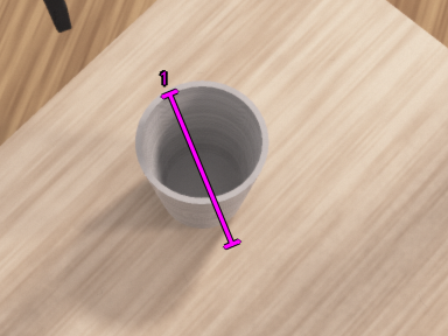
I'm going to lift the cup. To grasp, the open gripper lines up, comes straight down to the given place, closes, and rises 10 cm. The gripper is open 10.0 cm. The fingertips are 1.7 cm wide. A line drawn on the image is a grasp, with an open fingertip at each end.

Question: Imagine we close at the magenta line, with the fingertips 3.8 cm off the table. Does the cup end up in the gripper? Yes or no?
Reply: Yes
